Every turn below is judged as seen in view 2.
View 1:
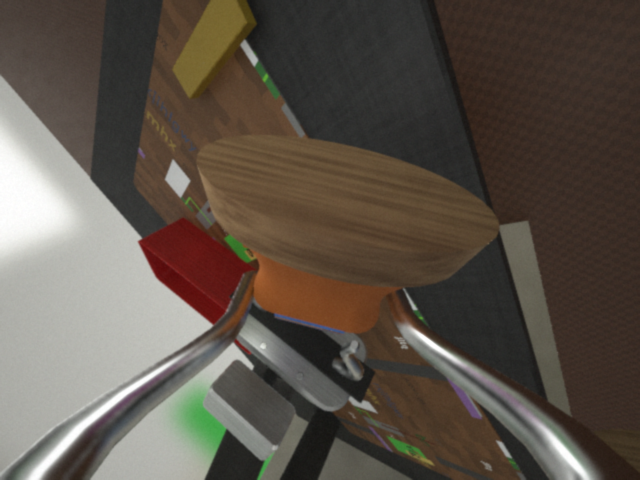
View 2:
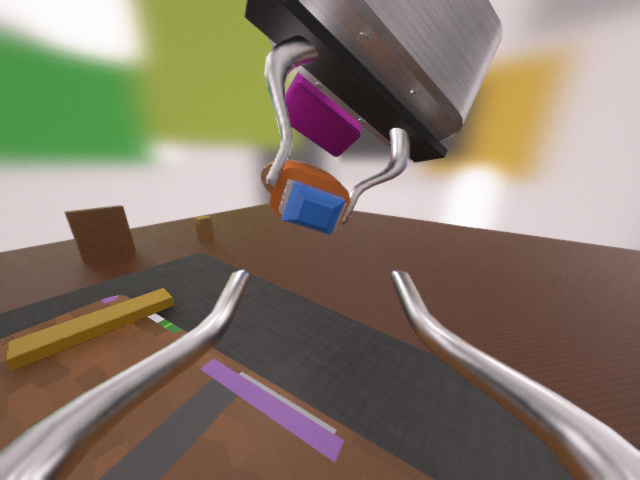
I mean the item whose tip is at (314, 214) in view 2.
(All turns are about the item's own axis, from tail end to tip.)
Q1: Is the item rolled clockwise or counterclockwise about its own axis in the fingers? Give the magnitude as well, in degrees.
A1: Counterclockwise, 11.8°
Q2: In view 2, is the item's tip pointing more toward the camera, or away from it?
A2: Toward
